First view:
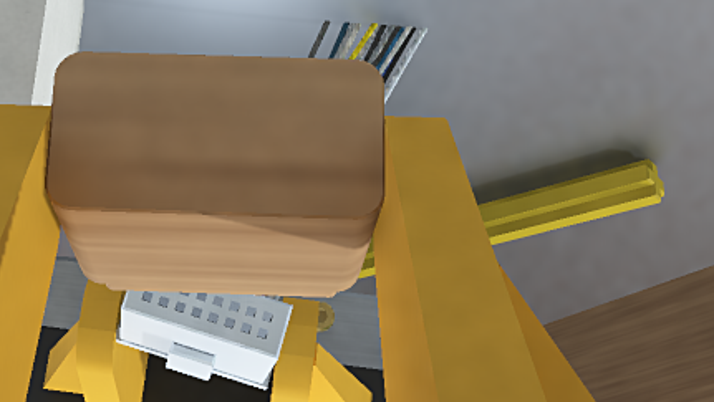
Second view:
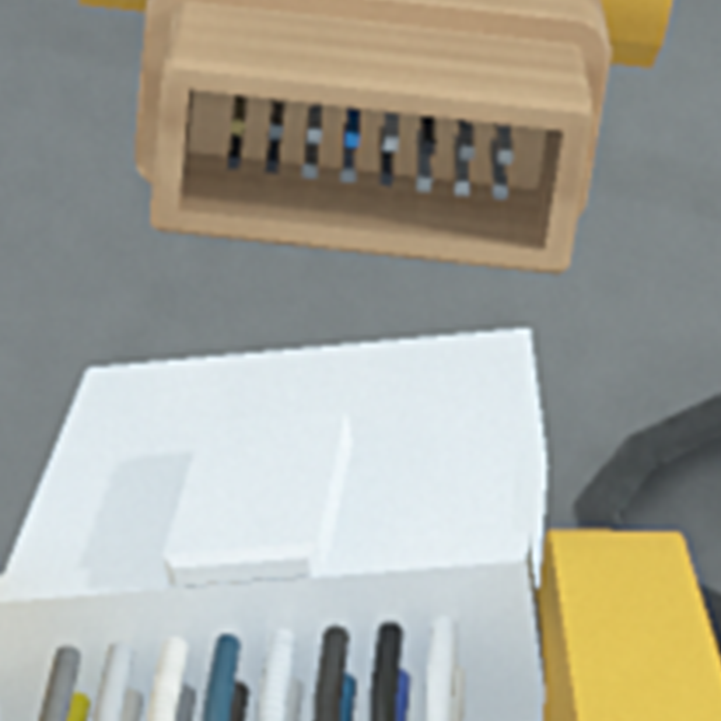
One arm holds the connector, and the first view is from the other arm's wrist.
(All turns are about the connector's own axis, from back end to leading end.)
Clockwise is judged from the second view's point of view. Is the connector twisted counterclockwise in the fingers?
Yes

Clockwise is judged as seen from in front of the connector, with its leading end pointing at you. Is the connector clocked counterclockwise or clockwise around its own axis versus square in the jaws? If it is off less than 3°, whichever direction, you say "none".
Clockwise

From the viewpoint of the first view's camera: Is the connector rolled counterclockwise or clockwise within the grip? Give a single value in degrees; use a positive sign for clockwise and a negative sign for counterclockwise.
9

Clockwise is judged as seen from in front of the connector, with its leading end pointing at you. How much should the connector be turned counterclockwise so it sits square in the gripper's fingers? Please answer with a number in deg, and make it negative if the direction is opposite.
9
